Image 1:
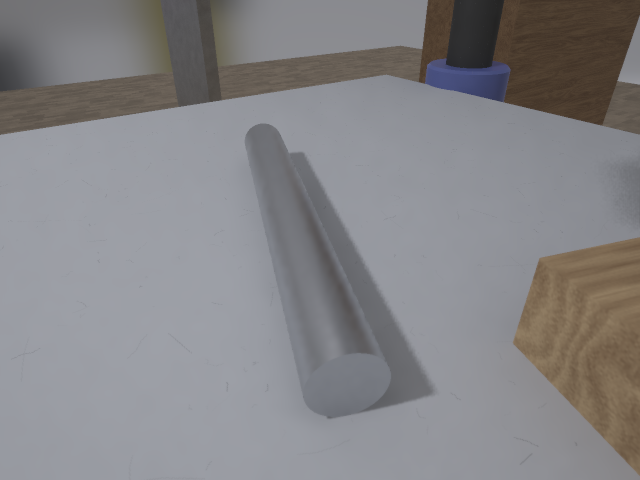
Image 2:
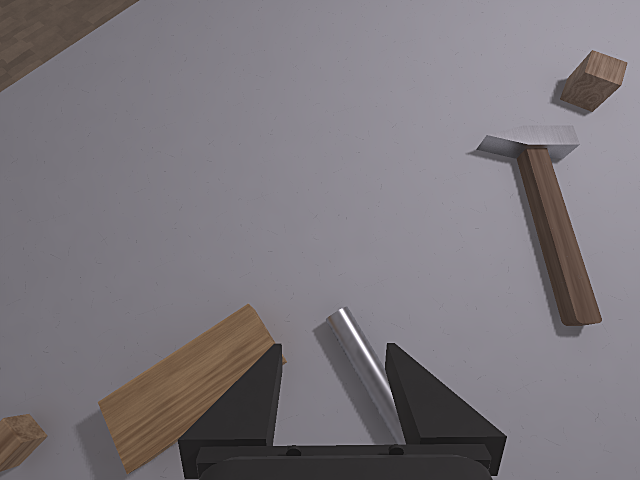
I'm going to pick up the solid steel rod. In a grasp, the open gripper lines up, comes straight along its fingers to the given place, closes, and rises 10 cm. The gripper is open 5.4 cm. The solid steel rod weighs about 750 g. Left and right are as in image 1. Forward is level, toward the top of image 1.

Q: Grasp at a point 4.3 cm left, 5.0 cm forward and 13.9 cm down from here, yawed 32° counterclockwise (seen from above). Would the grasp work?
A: Yes.
